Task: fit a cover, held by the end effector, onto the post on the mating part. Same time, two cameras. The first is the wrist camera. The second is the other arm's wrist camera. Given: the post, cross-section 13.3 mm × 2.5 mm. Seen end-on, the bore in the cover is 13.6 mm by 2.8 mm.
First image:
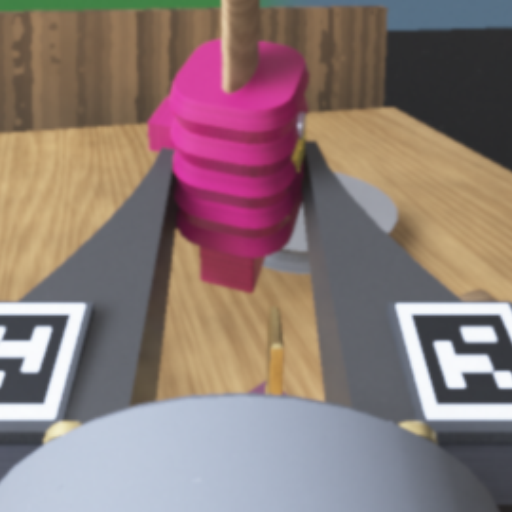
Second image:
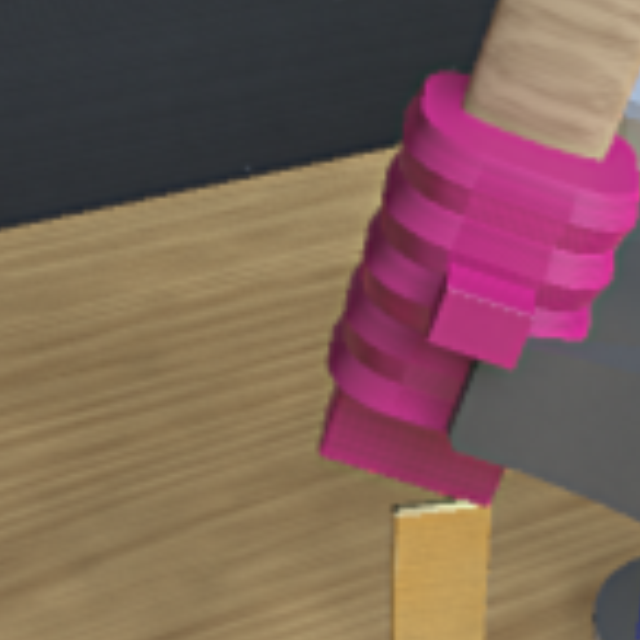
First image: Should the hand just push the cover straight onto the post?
No. Tilt the cover's tail end 17.4° further from the camera, pivoting on its lower end. Twist it 16.6° anticlockwise, as seen from its tail end. Move the cover 8 mm to the right and 6 mm nearer to the camera. Then push it straight on.

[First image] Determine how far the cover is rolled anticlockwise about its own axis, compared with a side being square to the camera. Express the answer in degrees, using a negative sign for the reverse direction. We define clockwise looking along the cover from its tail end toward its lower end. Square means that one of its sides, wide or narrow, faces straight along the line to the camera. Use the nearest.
-16.5

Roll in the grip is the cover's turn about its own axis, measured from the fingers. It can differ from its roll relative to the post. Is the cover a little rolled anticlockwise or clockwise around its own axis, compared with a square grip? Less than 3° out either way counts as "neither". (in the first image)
Clockwise
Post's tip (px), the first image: (275, 324)
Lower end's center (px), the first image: (241, 247)
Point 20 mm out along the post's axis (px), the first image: (278, 232)
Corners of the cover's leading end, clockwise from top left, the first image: (231, 207), (278, 217), (253, 295), (199, 281)
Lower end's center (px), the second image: (406, 459)
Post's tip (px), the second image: (442, 501)
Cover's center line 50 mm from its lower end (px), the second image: (552, 82)
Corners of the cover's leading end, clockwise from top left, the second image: (325, 408), (491, 461), (489, 510), (315, 456)
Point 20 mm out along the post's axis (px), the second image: (446, 373)
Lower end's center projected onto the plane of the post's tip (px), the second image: (404, 541)
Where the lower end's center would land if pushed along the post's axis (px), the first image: (240, 304)

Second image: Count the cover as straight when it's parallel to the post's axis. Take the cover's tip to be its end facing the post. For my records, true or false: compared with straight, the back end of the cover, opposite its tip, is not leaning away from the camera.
False
